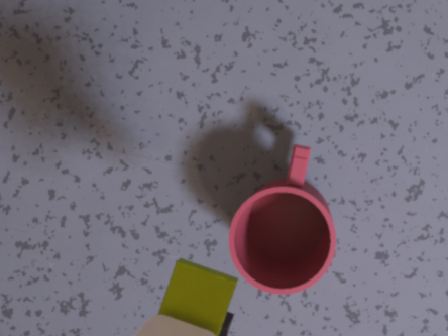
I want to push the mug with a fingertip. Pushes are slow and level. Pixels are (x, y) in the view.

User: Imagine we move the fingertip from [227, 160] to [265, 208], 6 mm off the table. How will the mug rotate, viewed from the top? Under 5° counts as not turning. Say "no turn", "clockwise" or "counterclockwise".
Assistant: counterclockwise
